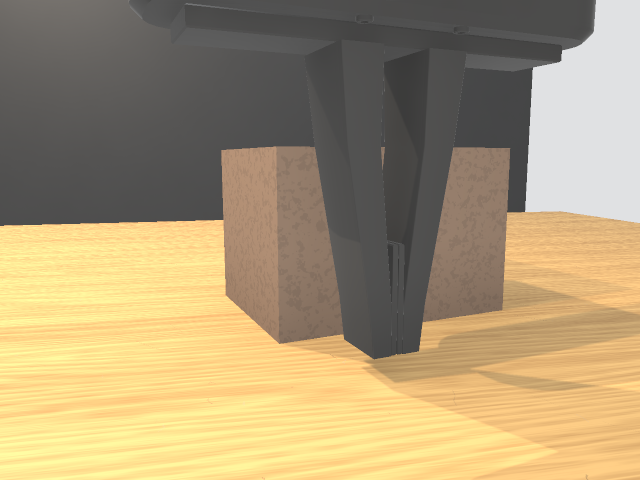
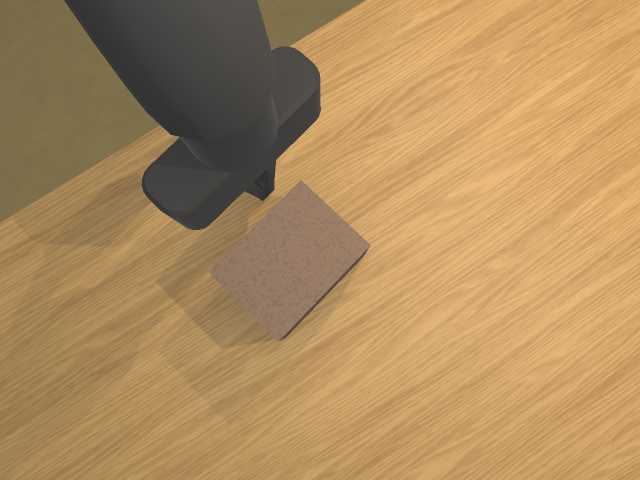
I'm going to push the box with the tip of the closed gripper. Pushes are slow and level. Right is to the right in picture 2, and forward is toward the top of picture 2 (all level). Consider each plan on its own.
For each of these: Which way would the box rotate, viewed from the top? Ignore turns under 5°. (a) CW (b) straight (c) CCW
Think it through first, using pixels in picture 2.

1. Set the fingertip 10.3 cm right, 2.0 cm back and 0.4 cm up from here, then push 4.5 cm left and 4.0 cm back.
Center of mass: [292, 263]
Path: [359, 205] to [316, 243]
Looking along the push, its line passes 0.3 cm right of the center of mass.
That leaves almost no lever to turn it.
Answer: b

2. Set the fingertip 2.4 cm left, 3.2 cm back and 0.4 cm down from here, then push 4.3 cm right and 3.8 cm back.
Center of mass: [292, 263]
Path: [238, 219] to [278, 255]
Looking along the push, its line passes 0.1 cm right of the center of mass.
That leaves almost no lever to turn it.
Answer: b

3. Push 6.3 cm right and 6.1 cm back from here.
Center of mass: [292, 263]
Path: [261, 188] to [320, 244]
Looking along the push, its line passes 3.5 cm left of the center of mass.
Pushing on the left turns it clockwise.
Answer: a

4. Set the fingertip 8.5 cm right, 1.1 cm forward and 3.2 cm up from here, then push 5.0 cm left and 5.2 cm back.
Center of mass: [292, 263]
Path: [342, 169] to [291, 219]
Looking along the push, its line passes 3.1 cm right of the center of mass.
Pushing on the right turns it counterclockwise.
Answer: c

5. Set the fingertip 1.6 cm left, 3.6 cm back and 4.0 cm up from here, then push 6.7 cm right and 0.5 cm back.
Center of mass: [292, 263]
Path: [238, 213] to [308, 218]
Looking along the push, its line passes 4.4 cm left of the center of mass.
Pushing on the left turns it clockwise.
Answer: a

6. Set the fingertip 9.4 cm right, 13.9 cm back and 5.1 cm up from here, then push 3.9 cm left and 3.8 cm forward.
Center of mass: [292, 263]
Path: [354, 321] to [310, 279]
The line of the push goes through the center of mass.
That leaves almost no lever to turn it.
Answer: b

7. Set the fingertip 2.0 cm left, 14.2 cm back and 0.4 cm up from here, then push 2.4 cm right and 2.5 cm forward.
Center of mass: [292, 263]
Path: [238, 324] to [262, 298]
The line of the push goes through the center of mass.
That leaves almost no lever to turn it.
Answer: b

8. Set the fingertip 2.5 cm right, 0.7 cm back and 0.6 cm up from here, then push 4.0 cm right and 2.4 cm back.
Center of mass: [292, 263]
Path: [284, 193] to [322, 216]
Looking along the push, its line passes 5.9 cm left of the center of mass.
Pushing on the left turns it clockwise.
Answer: a
